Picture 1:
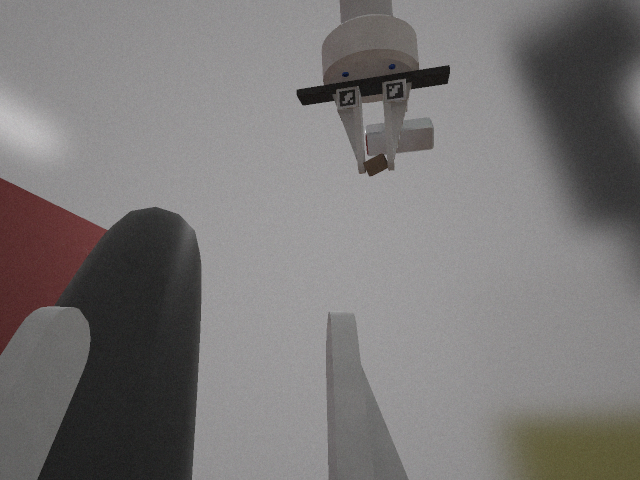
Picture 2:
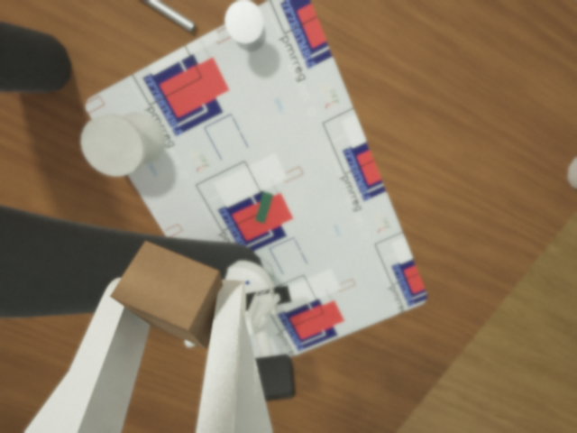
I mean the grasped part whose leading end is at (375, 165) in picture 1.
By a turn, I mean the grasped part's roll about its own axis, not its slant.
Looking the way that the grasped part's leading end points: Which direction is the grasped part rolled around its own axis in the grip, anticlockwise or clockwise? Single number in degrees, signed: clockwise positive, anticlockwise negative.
21
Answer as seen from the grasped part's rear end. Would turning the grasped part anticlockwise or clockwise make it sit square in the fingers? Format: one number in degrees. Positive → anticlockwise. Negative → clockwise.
21
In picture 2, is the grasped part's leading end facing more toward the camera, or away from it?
away
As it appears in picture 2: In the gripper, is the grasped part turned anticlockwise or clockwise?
clockwise
